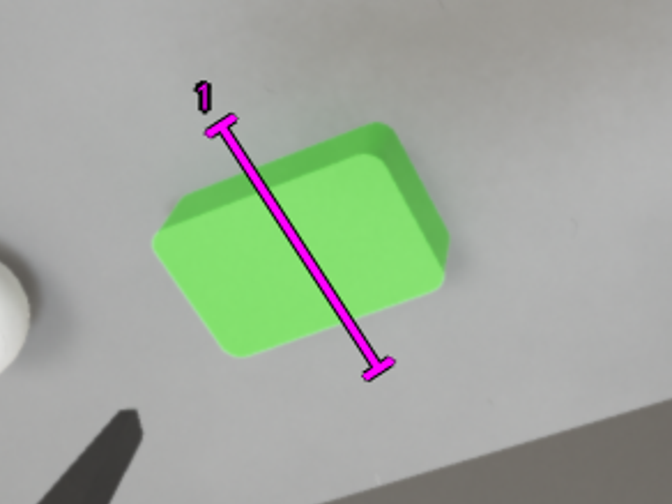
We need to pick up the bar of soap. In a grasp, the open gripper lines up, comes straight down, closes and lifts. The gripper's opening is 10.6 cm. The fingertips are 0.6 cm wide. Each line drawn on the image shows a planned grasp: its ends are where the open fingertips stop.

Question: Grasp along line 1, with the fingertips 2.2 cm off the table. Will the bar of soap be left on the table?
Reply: No.
